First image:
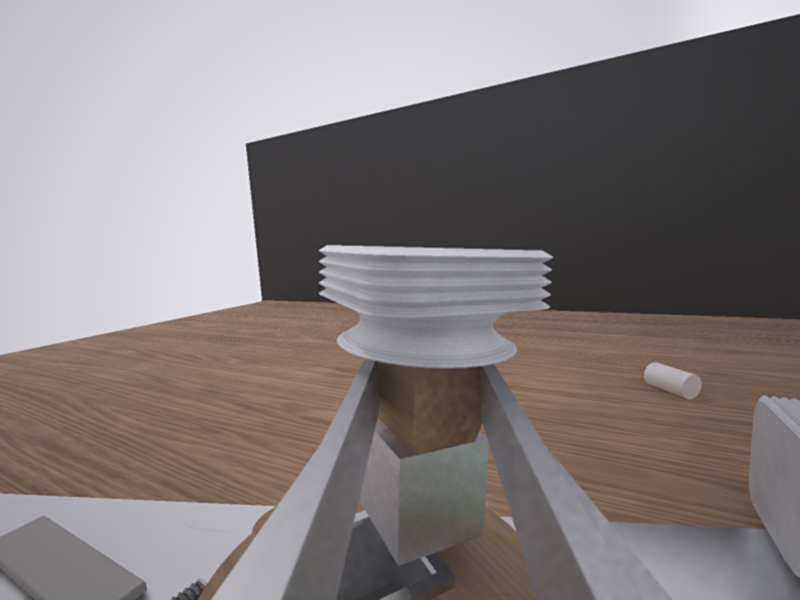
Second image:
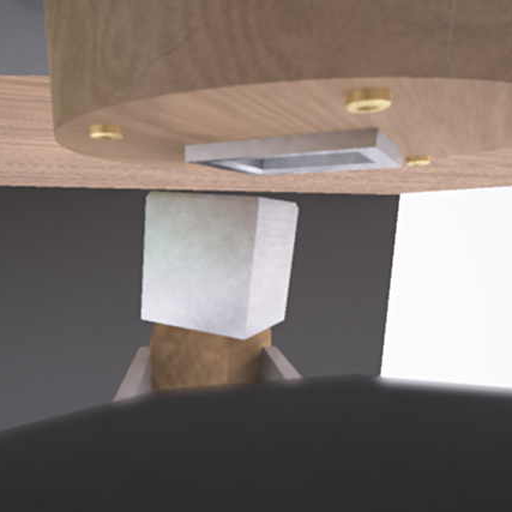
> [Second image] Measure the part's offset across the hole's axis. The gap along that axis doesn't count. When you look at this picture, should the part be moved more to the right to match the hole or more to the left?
right
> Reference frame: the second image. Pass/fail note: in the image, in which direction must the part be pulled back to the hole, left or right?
Right
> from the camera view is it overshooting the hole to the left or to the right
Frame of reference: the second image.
to the left
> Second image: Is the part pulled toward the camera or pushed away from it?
pushed
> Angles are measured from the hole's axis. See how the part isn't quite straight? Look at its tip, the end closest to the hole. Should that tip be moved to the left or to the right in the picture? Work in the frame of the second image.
Left
